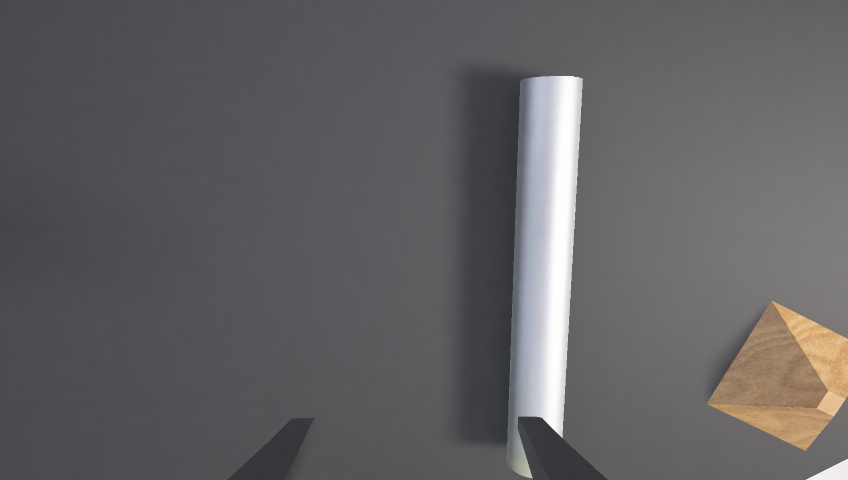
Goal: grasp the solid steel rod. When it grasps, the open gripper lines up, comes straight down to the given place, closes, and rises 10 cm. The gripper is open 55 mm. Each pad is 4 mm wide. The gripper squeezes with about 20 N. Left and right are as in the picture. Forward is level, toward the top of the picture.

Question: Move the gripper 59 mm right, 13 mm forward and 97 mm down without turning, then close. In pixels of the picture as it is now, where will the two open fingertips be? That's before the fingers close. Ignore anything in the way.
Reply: [485, 282] and [605, 281]

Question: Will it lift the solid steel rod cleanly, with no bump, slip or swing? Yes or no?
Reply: Yes
